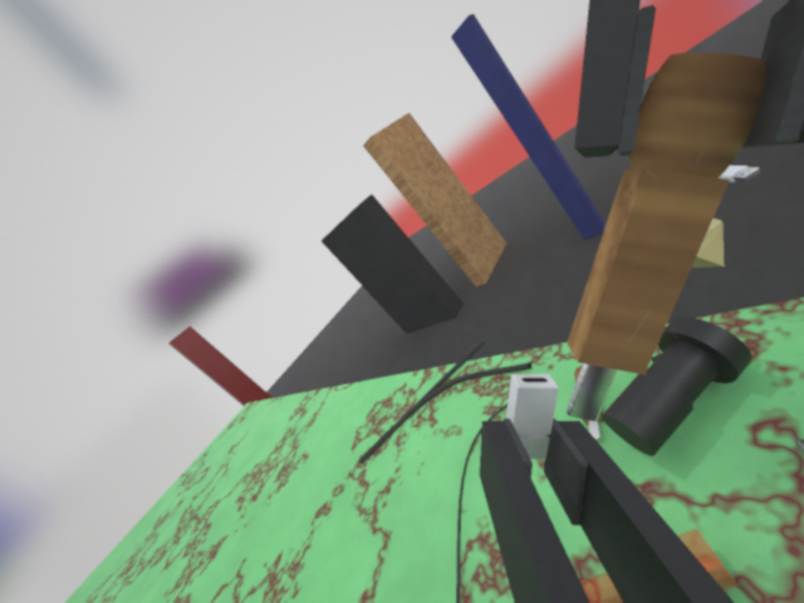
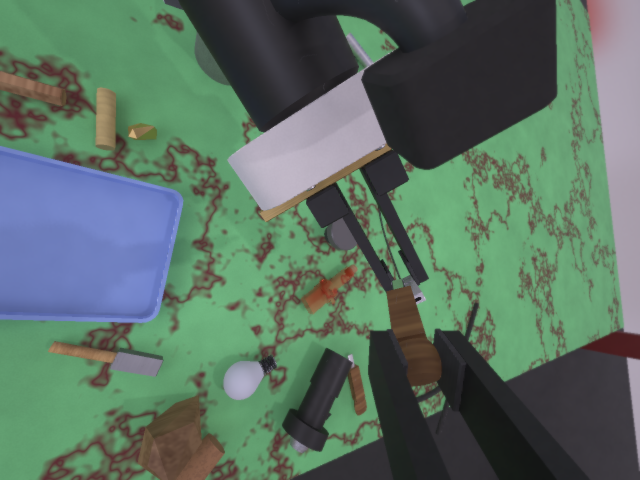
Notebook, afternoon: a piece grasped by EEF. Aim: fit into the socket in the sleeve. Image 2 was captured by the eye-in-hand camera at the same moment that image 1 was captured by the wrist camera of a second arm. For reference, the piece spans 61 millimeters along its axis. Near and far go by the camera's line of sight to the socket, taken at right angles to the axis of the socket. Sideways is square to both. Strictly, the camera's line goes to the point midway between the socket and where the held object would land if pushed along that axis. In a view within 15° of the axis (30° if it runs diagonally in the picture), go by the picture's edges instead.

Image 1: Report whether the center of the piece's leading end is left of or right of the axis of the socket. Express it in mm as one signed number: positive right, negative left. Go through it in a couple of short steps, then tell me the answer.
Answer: Tip at (581, 416), socket at (534, 380)
Gap along the axis ≈ 2.3 mm
Pushed straight in, it lands at (579, 425)
Its miss has a component of 51.8 px right
Scale that way ≈ 4.97 px/mm
Offset = 51.8 / 4.97 = 10.4 mm
Final answer: +10.4

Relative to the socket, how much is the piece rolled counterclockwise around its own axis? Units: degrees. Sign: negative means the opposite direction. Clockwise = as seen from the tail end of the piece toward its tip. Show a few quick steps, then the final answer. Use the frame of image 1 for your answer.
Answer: Across its tip, its midline runs from (565, 413) to (596, 419)
Matched to the socket, that would run from (566, 414) to (595, 417)
So it's rolled about 9° clockwise
Final answer: -9

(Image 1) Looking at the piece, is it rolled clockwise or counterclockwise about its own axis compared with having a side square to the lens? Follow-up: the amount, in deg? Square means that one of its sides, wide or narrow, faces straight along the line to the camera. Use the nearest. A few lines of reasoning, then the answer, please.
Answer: Across its tip, its midline runs from (565, 413) to (596, 419)
Square to the camera, that would run from (565, 409) to (597, 423)
So it's rolled about 27° counterclockwise
Final answer: Counterclockwise, 27 degrees

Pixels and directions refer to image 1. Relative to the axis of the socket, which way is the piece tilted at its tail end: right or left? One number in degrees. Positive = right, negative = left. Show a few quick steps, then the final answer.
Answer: Tip at (581, 416)
50 mm back along its center line: (684, 144)
If it were straight, that would be at (642, 141)
The difference has a component of 45.5 px right
At about 8.21 px/mm, that's 45.5 / 8.21 = 5.5 mm
Its tail end leans asin(5.5 / 50) = 6° that way, so its tip points left
Final answer: +6

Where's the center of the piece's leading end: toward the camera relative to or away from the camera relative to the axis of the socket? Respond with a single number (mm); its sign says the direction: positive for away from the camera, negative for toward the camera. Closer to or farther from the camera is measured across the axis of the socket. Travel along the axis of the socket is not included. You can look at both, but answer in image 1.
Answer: -12.2

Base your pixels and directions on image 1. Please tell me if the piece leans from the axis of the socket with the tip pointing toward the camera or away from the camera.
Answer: Toward

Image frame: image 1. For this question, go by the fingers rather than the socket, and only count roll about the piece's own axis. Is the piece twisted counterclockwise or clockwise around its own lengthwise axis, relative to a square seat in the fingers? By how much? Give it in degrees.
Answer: Counterclockwise, 22 degrees
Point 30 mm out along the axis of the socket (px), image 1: (553, 261)
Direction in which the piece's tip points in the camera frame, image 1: [-0.13, 0.93, 0.35]
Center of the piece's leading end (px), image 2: (397, 281)
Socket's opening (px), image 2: (415, 300)
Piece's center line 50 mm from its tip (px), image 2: (413, 353)
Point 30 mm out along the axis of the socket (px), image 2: (436, 335)
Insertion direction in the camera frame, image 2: [0.03, -0.26, 0.96]
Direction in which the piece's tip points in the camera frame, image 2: [0.14, -0.32, 0.94]
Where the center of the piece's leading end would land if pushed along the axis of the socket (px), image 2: (396, 279)
